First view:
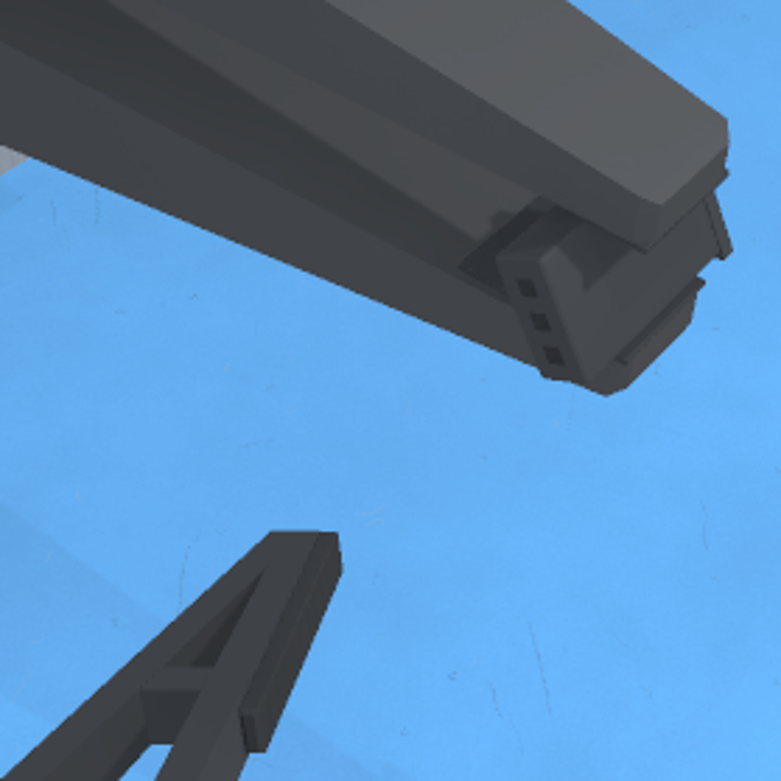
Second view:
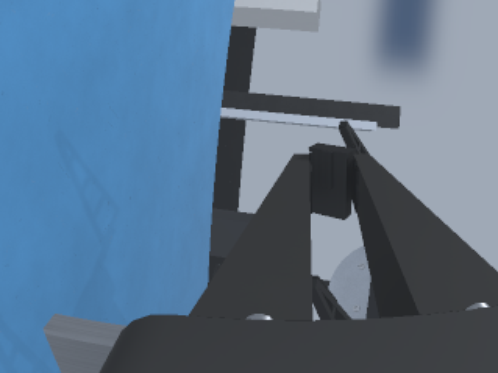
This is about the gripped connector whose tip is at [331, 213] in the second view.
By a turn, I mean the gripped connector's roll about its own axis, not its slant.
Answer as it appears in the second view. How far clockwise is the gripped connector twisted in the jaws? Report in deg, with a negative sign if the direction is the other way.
+30
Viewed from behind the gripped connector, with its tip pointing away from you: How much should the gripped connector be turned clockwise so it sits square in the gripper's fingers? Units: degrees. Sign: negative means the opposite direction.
-30
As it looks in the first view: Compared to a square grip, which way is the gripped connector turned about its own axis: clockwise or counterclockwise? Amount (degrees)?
counterclockwise, 30°
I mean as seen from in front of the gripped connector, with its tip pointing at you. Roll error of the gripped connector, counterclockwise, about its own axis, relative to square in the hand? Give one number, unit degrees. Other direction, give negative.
+30
